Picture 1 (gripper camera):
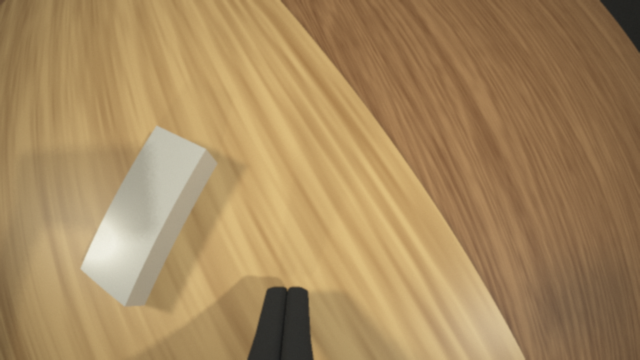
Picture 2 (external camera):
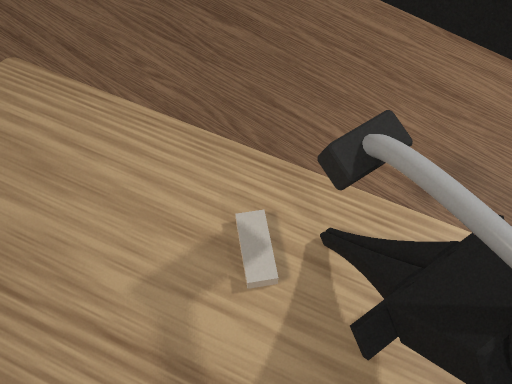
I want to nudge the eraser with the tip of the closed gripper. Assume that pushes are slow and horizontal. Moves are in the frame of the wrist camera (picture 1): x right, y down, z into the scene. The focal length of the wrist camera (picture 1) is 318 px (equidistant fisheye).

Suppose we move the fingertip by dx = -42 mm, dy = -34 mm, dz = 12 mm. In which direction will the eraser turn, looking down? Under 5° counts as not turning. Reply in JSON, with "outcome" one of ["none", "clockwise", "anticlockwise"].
{"outcome": "anticlockwise"}

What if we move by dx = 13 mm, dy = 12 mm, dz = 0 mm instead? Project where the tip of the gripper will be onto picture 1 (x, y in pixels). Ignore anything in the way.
(331, 331)

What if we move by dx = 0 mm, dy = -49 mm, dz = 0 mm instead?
(288, 129)
